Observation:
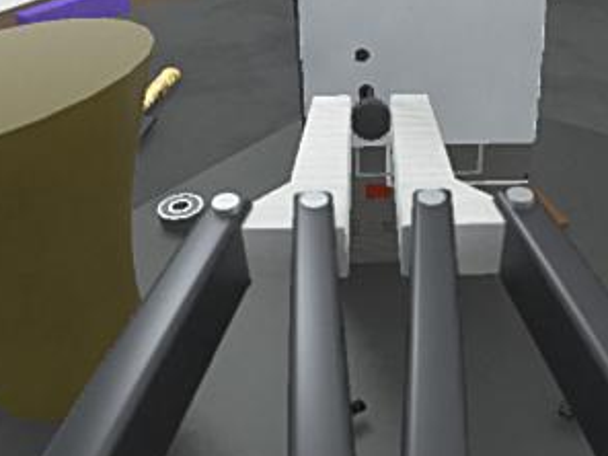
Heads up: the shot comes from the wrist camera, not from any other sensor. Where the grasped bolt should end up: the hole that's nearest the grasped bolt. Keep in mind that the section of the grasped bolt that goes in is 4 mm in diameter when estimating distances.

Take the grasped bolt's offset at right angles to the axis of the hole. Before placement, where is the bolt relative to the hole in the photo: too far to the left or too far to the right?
It's too far to the right.

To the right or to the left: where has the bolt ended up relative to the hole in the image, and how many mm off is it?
To the right, 1.1 mm

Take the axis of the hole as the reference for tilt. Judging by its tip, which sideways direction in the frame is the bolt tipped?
Left
